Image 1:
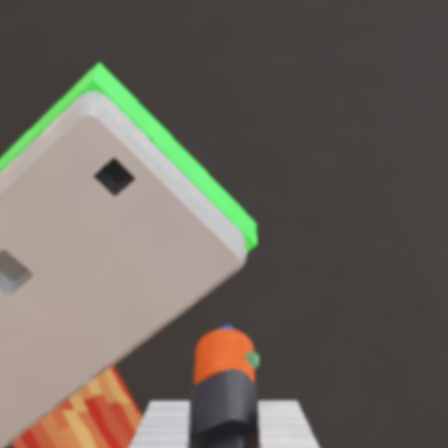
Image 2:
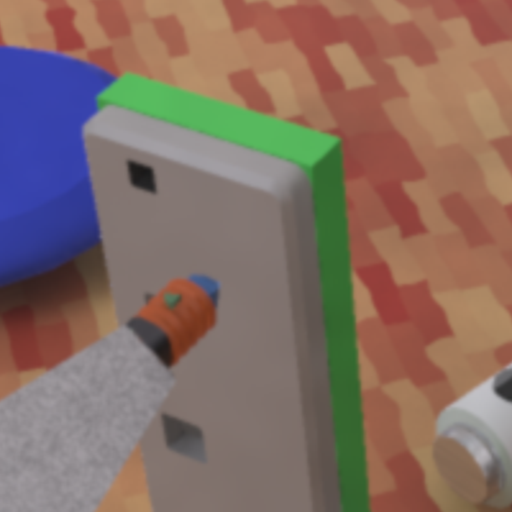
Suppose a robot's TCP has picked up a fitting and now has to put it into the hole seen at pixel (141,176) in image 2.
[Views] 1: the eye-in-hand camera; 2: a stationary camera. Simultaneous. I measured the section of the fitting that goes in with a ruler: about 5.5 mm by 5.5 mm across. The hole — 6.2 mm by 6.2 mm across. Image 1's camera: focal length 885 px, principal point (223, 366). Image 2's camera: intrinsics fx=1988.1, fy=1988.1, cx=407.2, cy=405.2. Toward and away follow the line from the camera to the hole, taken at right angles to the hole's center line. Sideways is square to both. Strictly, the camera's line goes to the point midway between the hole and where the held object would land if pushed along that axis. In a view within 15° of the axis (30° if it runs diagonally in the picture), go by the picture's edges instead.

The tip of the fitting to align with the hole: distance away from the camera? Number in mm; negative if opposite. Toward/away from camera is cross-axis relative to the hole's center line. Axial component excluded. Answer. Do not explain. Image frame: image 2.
22.1
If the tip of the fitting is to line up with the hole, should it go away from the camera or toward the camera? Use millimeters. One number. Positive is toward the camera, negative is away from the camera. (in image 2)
-22.1
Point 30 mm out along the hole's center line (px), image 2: (40, 264)
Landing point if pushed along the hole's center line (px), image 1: (225, 275)
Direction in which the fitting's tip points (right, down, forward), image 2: [0.51, -0.59, 0.62]
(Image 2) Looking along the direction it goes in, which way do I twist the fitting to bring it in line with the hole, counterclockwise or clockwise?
Twist it 12° counterclockwise.
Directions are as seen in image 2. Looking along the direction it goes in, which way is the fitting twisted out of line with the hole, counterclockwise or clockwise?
It's twisted 12° clockwise out of line.
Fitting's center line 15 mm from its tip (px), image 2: (159, 335)
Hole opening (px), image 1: (114, 177)
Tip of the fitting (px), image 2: (211, 285)
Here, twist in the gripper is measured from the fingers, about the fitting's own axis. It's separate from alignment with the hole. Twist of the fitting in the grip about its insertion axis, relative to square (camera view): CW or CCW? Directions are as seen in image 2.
CCW
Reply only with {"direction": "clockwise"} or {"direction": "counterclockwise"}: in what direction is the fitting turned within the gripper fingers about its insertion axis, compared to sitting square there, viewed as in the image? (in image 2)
{"direction": "counterclockwise"}
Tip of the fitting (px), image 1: (224, 334)
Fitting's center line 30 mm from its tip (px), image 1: (223, 438)
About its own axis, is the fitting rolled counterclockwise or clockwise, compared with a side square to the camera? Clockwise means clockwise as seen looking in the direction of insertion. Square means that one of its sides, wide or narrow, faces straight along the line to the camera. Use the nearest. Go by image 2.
Counterclockwise
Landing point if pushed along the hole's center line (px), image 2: (281, 217)
